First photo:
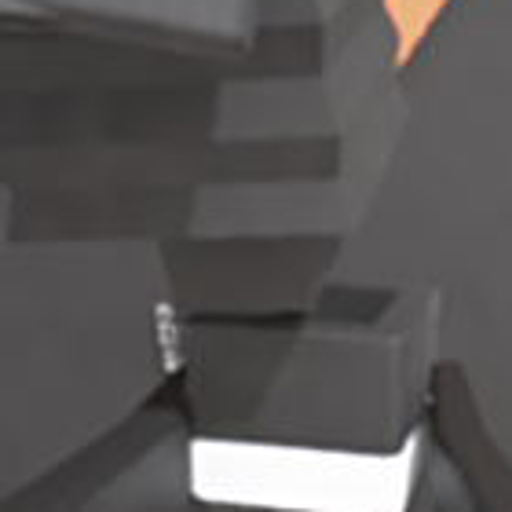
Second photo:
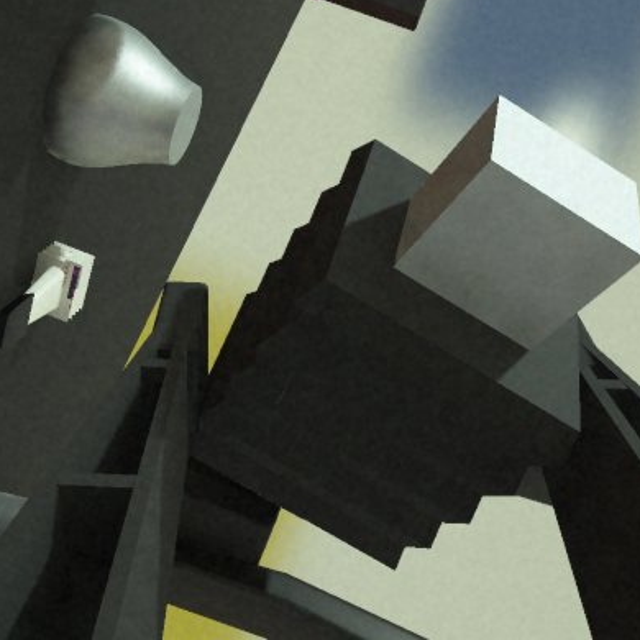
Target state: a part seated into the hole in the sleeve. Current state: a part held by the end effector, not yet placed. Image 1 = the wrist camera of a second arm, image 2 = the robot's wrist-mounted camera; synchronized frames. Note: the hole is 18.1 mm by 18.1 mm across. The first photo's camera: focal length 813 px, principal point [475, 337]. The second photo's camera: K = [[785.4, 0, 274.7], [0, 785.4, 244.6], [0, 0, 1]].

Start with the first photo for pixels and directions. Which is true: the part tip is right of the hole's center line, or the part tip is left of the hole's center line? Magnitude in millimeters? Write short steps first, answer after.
Tip at [266, 280], hole at [323, 301]
Gap along the axis ≈ 4.8 mm
Pushed straight in, it lands at [267, 318]
Its miss has a component of 56.1 px left
Scale that way ≈ 7.94 px/mm
Offset = 56.1 / 7.94 = 7.1 mm
=> left, 7.1 mm
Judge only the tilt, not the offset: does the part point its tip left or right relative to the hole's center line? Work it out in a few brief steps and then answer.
Tip at [266, 280]
20 mm back along its center line: [229, 118]
If it were straight, that would be at [261, 110]
The difference has a component of 30.4 px left
At about 9.31 px/mm, that's 30.4 / 9.31 = 3.3 mm
Its back end leans asin(3.3 / 20) = 9° that way, so its tip points right
=> right
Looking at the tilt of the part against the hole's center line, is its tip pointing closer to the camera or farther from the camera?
farther
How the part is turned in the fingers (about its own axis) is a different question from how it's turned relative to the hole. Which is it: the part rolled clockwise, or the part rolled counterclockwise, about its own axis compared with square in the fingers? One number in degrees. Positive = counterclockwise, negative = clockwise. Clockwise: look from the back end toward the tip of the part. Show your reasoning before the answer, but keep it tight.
Across its tip, its midline runs from [206, 282] to [327, 279]
Square in the fingers, that would run from [202, 290] to [328, 271]
So it's rolled about 16° clockwise
=> -16
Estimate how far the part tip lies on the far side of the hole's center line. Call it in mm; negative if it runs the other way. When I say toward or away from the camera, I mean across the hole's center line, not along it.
-8.1
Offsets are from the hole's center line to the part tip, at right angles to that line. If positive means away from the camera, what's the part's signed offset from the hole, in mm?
-8.1 mm
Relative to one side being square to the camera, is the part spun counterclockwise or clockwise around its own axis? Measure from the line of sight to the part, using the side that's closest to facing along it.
clockwise
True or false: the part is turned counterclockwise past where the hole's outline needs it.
True
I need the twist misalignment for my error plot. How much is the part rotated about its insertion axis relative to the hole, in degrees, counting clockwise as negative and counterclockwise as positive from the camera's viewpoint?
3°
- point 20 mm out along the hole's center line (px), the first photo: [322, 149]
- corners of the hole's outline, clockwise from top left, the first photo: [231, 313], [280, 281], [402, 290], [373, 325]
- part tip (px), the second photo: [274, 459]
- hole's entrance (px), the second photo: [224, 438]
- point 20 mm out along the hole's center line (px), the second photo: [247, 362]
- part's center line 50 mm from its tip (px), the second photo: [443, 294]
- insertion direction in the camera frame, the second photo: [-0.23, 0.78, 0.58]
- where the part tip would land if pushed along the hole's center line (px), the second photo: [268, 476]
